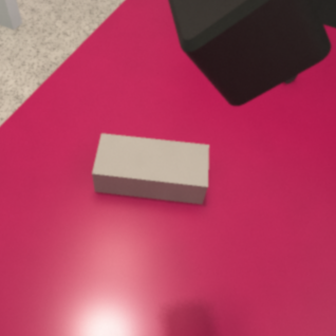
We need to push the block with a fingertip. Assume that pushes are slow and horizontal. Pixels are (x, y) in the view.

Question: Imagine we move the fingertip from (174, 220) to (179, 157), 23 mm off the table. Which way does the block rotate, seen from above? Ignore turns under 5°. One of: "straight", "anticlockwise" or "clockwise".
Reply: anticlockwise
